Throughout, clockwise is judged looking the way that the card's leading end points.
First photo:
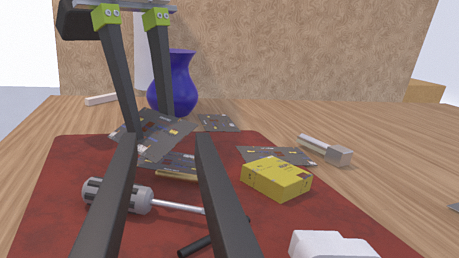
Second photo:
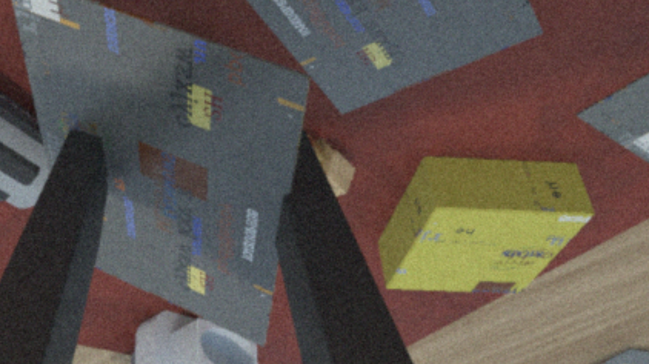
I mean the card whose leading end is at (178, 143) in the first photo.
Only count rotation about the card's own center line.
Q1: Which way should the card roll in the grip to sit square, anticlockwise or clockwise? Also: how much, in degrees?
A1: Anticlockwise, 28°
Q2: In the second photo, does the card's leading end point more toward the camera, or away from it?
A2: Away
